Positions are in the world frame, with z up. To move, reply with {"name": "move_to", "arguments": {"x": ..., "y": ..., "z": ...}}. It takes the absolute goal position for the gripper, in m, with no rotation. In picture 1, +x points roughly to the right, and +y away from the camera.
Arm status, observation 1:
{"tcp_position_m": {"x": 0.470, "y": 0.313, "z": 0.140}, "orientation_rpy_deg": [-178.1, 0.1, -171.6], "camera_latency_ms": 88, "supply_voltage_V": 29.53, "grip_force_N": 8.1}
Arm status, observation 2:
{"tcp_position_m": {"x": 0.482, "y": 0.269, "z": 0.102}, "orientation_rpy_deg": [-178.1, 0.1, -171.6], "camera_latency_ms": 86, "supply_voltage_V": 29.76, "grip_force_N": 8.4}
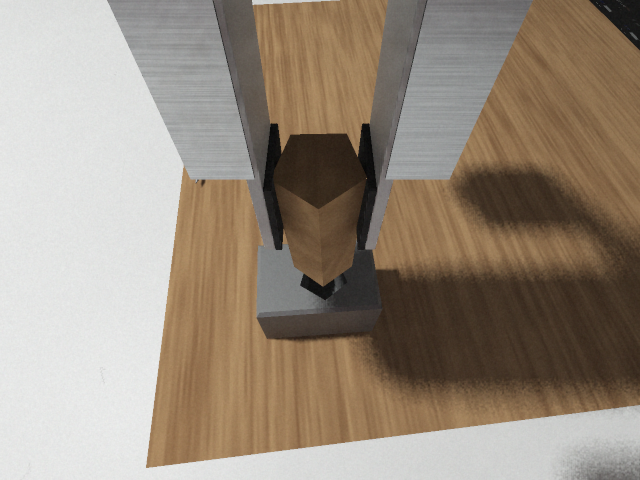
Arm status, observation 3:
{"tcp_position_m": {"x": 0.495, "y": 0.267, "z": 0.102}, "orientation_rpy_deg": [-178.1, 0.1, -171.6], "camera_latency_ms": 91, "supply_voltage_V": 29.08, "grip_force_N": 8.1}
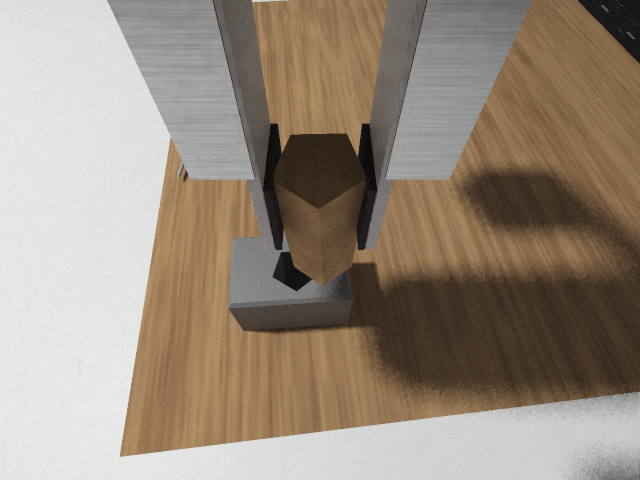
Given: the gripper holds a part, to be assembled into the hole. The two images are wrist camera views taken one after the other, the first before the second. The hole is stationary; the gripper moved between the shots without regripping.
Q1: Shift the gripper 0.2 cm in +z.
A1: {"name": "move_to", "arguments": {"x": 0.495, "y": 0.267, "z": 0.104}}
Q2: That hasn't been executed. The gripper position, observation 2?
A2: {"x": 0.482, "y": 0.269, "z": 0.102}
